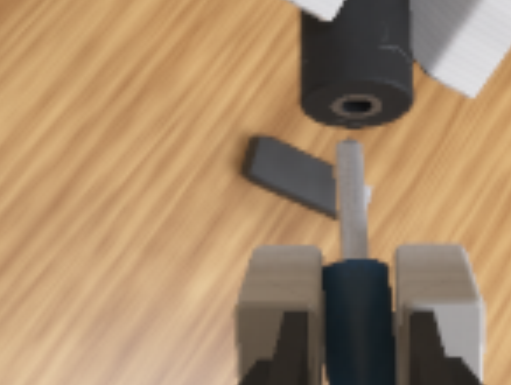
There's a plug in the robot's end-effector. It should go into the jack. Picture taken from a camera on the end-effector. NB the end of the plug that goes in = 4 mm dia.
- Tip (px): [347, 143]

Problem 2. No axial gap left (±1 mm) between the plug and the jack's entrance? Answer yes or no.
No

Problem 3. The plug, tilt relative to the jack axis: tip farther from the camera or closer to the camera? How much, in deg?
0.0 degrees
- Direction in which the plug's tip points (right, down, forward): [-0.05, -0.96, 0.26]
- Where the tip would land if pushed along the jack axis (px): [347, 113]
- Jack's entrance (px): [356, 106]

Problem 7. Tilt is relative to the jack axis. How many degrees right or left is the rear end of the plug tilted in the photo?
1.9° right.

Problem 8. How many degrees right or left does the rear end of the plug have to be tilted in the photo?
1.9° left.
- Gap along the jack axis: 4.4 mm

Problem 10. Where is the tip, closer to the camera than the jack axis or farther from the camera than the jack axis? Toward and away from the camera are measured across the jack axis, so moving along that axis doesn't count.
Farther

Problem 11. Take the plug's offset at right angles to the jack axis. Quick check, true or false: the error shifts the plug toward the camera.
False
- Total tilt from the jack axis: 1.9 degrees
